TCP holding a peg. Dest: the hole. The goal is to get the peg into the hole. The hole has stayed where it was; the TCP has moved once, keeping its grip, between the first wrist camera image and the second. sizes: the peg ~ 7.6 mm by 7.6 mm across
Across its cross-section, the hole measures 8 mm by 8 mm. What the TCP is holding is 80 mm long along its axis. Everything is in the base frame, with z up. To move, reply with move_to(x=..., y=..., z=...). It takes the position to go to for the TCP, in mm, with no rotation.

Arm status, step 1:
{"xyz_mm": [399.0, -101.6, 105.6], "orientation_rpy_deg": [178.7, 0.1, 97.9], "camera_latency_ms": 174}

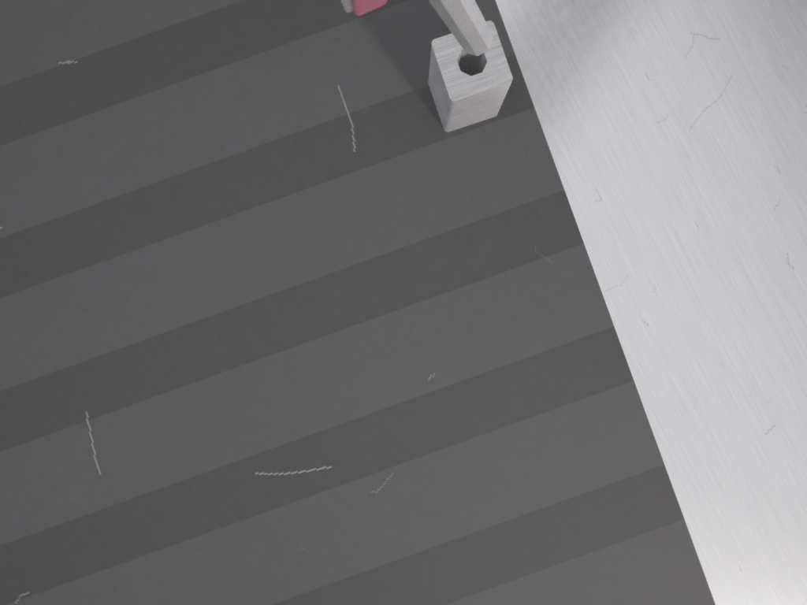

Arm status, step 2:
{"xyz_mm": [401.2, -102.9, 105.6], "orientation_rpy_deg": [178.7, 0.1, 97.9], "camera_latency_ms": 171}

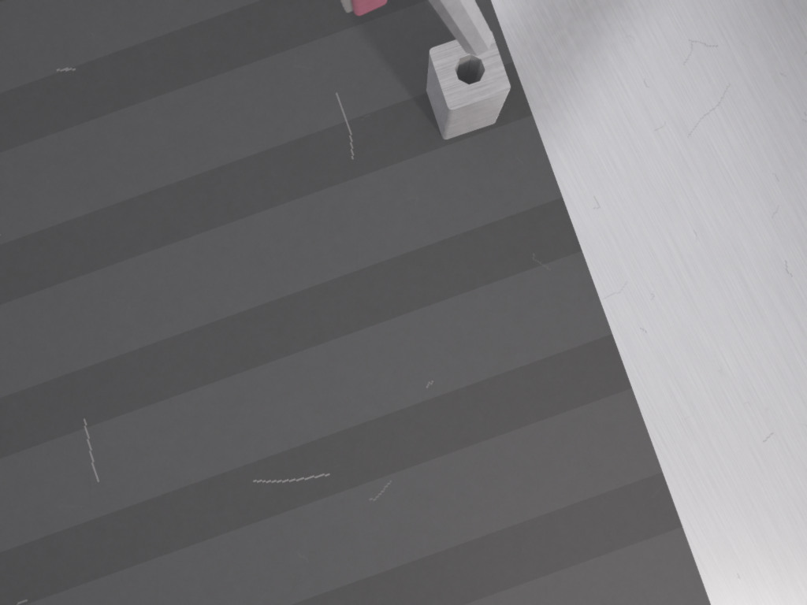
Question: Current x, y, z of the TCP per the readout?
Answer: [401.2, -102.9, 105.6]
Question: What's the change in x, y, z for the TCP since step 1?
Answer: [2.2, -1.3, 0.0]
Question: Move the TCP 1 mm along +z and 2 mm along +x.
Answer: move_to(x=403.2, y=-102.9, z=106.6)
